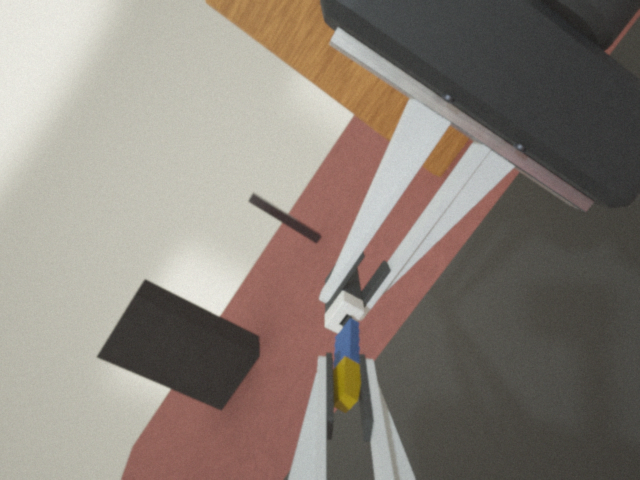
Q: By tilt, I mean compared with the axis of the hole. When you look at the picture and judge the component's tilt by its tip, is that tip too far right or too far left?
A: The tip is too far right.
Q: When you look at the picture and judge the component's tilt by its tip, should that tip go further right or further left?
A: The tip should go further left.
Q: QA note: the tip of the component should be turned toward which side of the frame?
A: Left
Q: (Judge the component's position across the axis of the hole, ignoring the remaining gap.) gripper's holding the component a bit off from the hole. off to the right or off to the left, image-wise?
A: to the right
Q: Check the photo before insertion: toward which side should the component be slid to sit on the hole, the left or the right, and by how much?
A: The left, 1.3 mm
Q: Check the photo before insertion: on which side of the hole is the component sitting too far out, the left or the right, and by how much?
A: The right, 1.3 mm
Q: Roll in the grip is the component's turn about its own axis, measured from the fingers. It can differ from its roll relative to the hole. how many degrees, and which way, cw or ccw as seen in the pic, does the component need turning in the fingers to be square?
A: 29° ccw
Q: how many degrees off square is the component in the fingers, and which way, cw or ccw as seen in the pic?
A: 29° cw
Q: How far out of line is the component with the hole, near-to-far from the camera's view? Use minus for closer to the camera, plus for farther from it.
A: -1.4 mm
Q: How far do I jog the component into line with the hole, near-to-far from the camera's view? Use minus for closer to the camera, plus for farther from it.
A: +1.4 mm
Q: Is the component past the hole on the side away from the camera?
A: No
